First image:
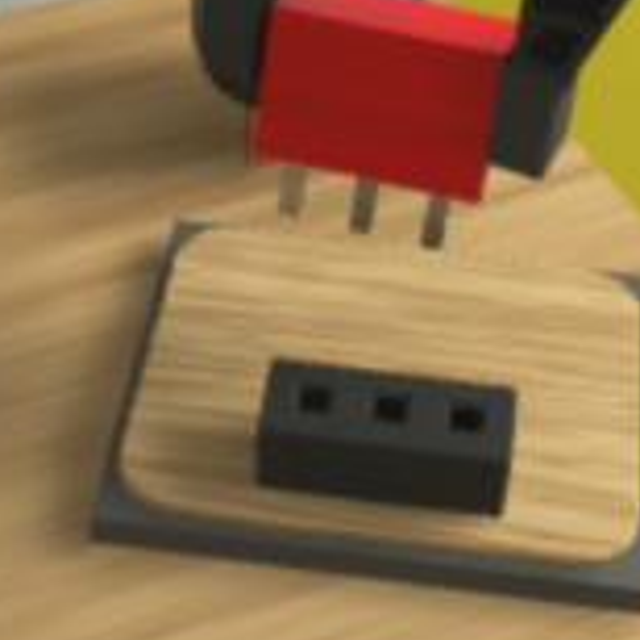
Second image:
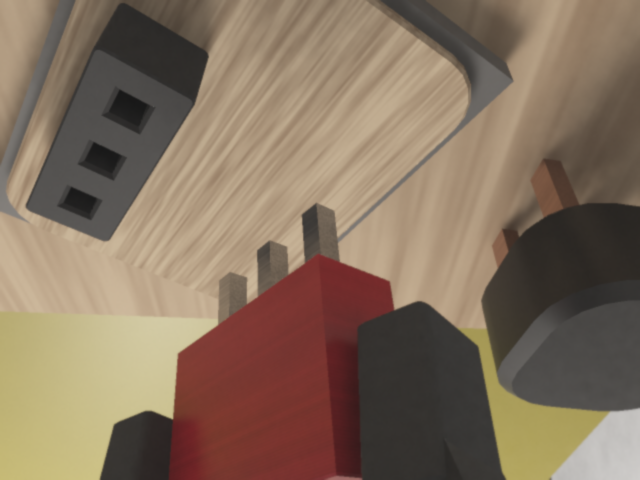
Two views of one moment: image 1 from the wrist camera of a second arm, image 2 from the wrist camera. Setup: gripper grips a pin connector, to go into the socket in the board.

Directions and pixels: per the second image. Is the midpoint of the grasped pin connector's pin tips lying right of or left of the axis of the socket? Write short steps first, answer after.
Leading end at (272, 248), socket at (102, 160)
Gap along the axis ≈ 10.5 mm
Pushed straight in, it lands at (276, 204)
Its miss has a component of 179.7 px right
Scale that way ≈ 5.95 px/mm
Offset = 179.7 / 5.95 = 30.2 mm
Answer: Right
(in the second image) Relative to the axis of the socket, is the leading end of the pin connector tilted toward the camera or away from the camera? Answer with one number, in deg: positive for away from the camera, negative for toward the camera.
-7
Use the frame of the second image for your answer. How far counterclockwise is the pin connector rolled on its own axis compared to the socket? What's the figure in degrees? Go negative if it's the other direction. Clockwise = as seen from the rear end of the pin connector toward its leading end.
-4
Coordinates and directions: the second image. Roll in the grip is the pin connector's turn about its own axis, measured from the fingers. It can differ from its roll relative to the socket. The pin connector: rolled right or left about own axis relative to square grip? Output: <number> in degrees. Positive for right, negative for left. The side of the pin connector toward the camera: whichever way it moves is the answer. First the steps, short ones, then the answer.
Across its leading end, its midline runs from (263, 245) to (281, 251)
Square in the fingers, that would run from (264, 244) to (279, 252)
So it's rolled about 11° left
Answer: -11
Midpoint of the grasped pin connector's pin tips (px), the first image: (360, 227)
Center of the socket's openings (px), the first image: (389, 406)
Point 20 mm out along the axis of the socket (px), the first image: (397, 316)
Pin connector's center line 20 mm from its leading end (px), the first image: (379, 122)
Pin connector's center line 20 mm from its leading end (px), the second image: (275, 362)
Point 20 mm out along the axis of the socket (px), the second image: (62, 250)
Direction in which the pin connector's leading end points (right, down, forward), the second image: [-0.07, -0.83, 0.55]
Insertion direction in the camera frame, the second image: [0.02, -0.73, 0.68]
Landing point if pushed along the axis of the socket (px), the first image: (357, 273)
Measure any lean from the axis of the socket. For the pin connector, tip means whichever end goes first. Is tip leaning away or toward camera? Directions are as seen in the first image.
toward
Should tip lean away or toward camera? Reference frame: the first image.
away
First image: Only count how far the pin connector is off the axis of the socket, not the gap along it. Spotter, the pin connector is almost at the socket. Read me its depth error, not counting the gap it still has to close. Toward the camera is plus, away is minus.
-29.4 mm
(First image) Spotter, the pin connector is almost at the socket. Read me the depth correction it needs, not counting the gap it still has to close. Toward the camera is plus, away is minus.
+29.4 mm
